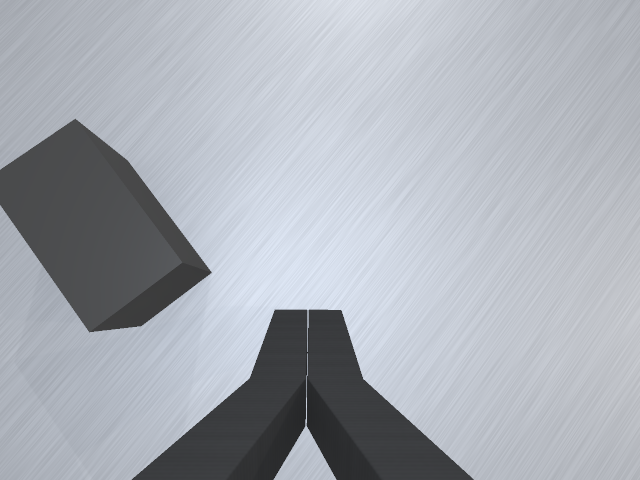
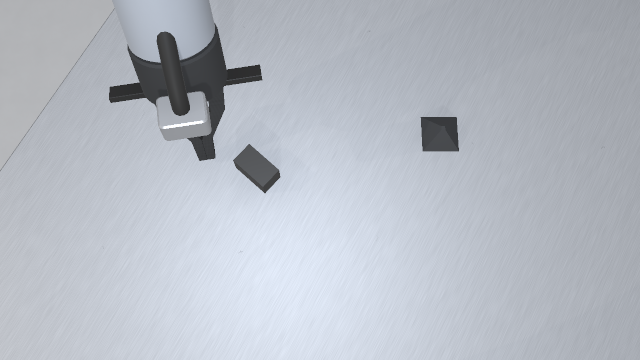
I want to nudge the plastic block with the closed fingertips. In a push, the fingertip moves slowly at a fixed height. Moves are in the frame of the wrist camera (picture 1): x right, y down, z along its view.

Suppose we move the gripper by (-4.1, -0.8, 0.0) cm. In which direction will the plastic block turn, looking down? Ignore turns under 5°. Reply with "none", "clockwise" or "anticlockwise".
clockwise

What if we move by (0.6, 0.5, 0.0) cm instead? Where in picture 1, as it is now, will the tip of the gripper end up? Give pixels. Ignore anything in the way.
(332, 349)

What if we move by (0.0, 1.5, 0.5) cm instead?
(308, 383)
